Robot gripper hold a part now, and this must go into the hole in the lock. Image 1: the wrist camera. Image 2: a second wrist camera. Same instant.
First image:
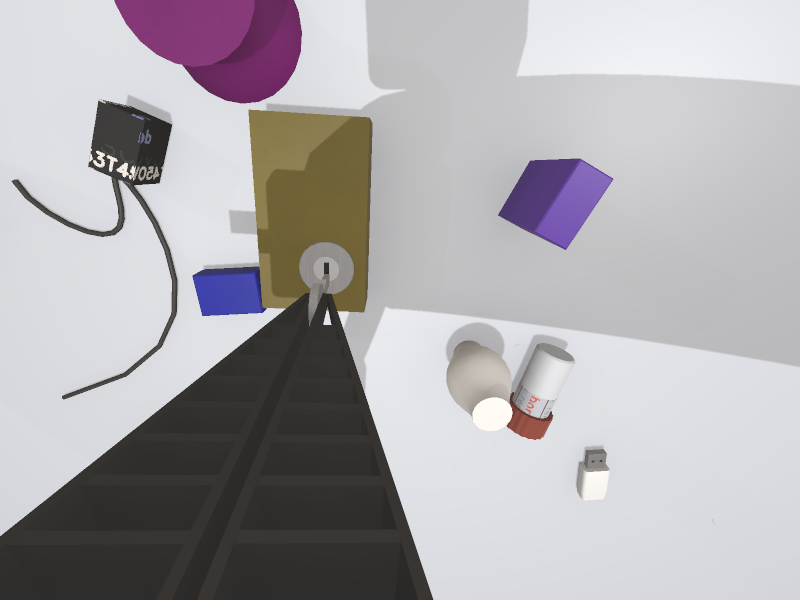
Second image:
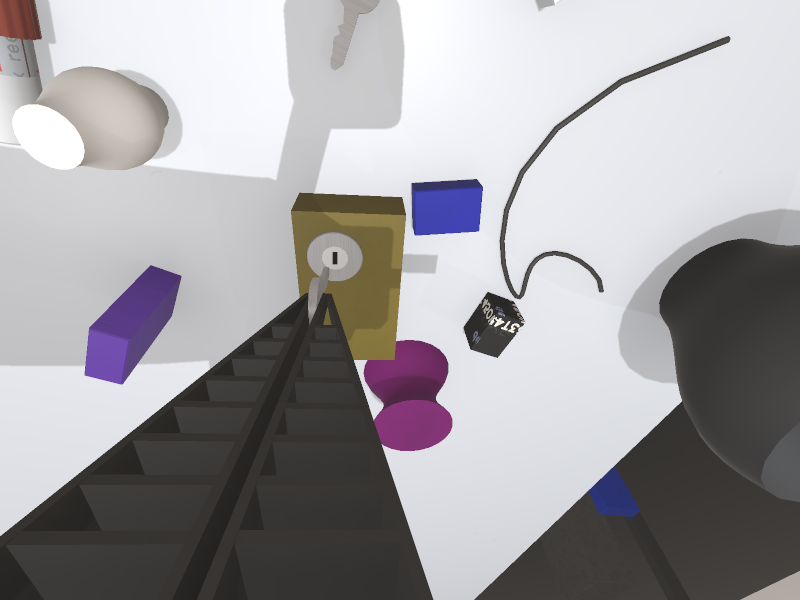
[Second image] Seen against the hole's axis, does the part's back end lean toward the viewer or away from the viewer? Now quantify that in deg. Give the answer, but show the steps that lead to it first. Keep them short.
Tip at (327, 271)
30 mm back along its center line: (316, 301)
If it were straight, that would be at (320, 310)
The difference has a component of 7.6 px toward the viewer
At about 2.11 px/mm, that's 7.6 / 2.11 = 3.6 mm
Its back end leans asin(3.6 / 30) = 7° that way, so its tip points away from the viewer
Answer: toward, 7°
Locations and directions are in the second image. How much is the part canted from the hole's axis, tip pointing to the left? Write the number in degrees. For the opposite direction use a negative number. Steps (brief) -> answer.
Tip at (327, 271)
30 mm back along its center line: (316, 301)
If it were straight, that would be at (320, 310)
The difference has a component of 4.5 px to the left
At about 2.66 px/mm, that's 4.5 / 2.66 = 1.7 mm
Its back end leans asin(1.7 / 30) = 3° that way, so its tip points to the right
Answer: -3
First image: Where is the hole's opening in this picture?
(326, 269)
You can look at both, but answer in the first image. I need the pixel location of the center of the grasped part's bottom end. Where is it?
(327, 275)
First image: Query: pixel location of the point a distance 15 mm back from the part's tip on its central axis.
(322, 290)
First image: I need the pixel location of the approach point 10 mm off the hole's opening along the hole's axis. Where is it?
(322, 274)
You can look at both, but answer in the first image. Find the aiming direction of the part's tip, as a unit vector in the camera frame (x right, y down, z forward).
[-0.04, -0.46, 0.89]
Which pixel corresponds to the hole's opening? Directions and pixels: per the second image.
(335, 258)
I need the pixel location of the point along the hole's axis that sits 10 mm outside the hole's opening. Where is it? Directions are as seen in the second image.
(333, 268)
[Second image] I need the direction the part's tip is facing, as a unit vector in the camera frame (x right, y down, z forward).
[-0.04, -0.46, 0.89]
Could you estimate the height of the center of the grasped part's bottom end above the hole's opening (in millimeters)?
12.0 mm
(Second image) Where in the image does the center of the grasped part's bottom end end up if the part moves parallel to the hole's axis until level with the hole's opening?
(329, 258)
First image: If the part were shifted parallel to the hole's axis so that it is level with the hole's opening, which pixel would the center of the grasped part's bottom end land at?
(331, 269)
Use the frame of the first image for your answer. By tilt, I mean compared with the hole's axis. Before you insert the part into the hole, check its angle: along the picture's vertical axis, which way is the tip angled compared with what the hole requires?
Up
